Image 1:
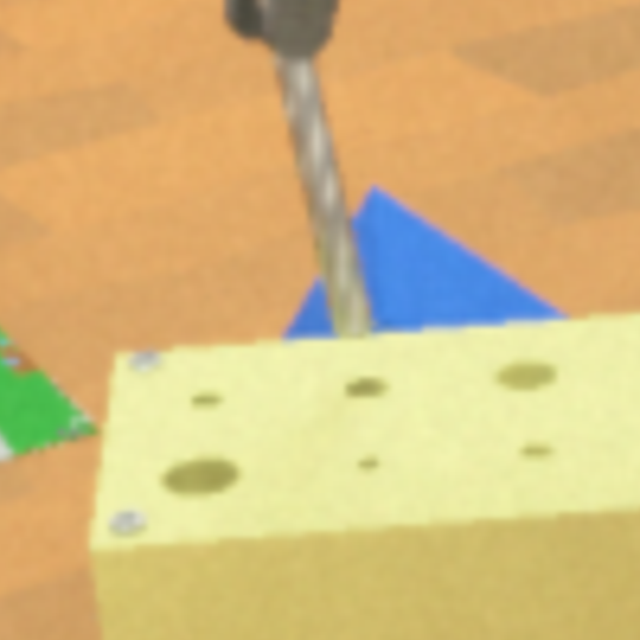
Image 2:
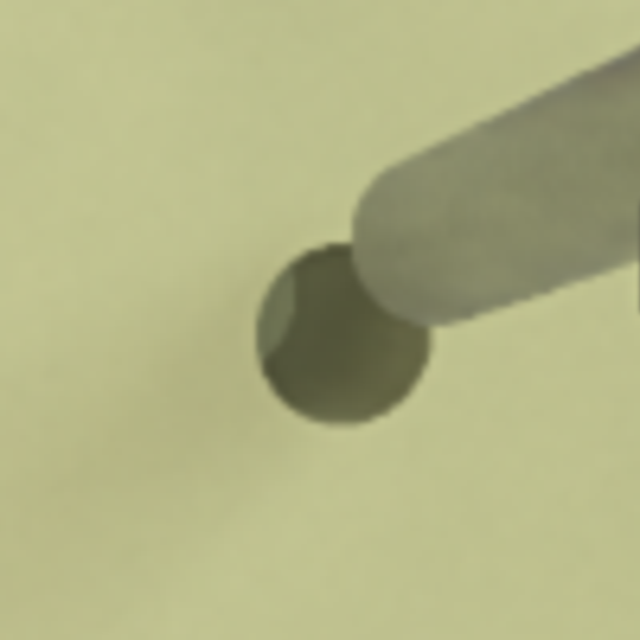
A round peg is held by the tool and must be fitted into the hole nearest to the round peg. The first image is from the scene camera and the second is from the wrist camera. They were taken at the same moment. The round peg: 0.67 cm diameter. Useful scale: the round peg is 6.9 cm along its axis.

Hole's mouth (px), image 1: (366, 387)
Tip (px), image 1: (355, 335)
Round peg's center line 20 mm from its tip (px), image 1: (329, 221)
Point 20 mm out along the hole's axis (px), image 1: (356, 277)
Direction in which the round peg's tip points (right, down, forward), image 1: [0.20, 0.90, 0.38]
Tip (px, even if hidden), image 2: (428, 242)
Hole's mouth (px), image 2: (344, 334)
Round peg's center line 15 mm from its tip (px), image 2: (523, 203)
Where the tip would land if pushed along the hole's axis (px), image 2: (375, 230)
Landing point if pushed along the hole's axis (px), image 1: (359, 376)
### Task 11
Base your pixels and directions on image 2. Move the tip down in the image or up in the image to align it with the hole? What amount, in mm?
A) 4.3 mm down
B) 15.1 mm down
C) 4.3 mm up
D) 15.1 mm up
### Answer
A
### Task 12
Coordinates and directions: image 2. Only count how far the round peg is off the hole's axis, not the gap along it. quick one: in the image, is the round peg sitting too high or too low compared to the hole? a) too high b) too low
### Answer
a
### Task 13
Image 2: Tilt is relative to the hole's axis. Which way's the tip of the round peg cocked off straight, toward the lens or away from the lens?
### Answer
Away
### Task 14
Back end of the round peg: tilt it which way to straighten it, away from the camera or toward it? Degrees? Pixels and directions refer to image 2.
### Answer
Away from the camera, 5°
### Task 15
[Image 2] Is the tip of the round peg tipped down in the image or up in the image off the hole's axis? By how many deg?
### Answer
8° down
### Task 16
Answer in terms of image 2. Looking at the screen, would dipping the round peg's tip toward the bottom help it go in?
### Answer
No
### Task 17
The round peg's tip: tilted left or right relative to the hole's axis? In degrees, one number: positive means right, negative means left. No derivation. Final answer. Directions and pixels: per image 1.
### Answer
7
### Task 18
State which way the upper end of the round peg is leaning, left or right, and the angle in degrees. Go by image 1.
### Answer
Left, 7 degrees
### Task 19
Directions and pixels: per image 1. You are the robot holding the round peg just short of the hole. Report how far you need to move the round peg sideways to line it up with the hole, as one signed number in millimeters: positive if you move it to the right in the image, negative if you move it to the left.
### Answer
+1.0 mm
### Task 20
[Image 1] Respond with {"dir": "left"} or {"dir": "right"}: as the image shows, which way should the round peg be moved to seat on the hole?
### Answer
{"dir": "right"}
